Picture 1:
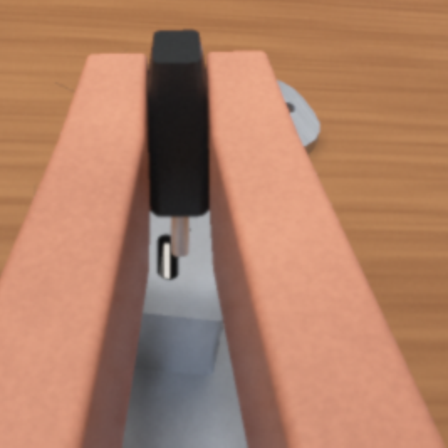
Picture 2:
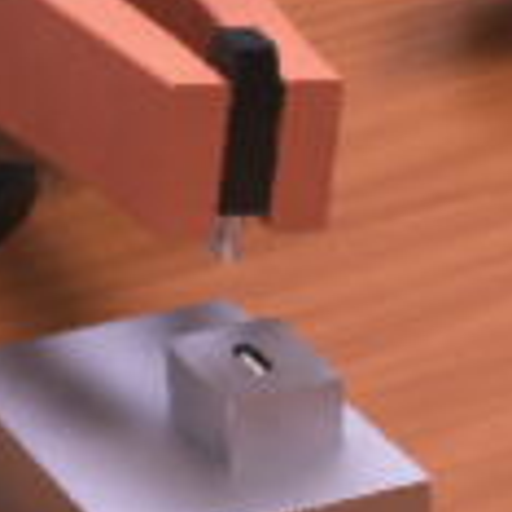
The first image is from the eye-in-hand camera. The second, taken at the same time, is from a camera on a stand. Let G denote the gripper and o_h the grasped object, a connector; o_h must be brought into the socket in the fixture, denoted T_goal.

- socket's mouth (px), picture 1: (167, 256)
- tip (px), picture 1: (180, 236)
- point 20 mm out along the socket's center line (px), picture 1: (187, 142)
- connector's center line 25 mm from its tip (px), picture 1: (177, 71)
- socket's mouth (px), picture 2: (252, 358)
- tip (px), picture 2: (221, 254)
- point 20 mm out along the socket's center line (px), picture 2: (245, 210)
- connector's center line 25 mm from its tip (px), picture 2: (243, 65)
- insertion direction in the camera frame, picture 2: [0.05, 0.90, 0.43]
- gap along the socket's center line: 11.1 mm
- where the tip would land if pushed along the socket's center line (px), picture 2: (225, 334)
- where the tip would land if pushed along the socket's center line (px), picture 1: (168, 301)
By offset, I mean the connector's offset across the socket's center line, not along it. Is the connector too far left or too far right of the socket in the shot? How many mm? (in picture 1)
Right, 1.2 mm
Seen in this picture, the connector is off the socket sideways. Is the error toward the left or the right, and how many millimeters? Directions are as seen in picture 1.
Toward the right, 1.2 mm
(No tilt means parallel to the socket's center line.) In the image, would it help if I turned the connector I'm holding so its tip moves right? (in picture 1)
No
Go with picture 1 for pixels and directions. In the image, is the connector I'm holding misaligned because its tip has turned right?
Yes
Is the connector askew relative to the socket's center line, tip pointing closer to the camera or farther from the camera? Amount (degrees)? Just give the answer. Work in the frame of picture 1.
closer, 1 degree
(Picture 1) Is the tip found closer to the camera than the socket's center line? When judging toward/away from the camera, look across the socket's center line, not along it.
yes
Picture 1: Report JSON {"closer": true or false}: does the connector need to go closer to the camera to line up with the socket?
{"closer": false}
